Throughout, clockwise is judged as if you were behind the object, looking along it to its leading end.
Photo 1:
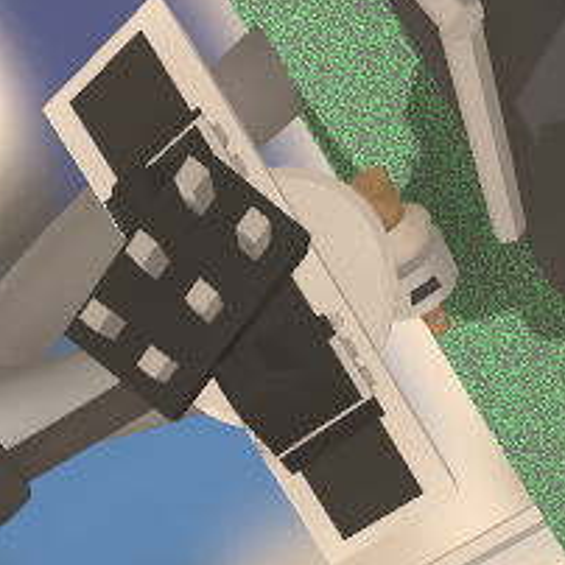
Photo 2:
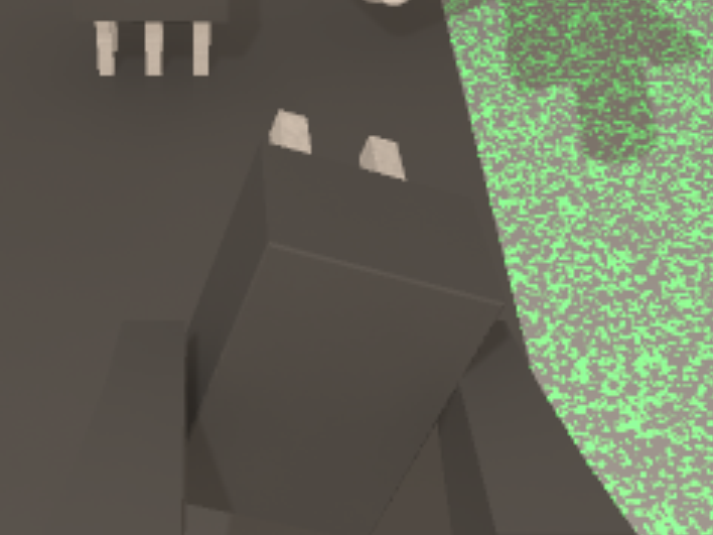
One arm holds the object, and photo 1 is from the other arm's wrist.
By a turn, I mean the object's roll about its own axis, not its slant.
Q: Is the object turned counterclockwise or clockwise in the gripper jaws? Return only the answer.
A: clockwise
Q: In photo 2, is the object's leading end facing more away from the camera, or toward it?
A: away
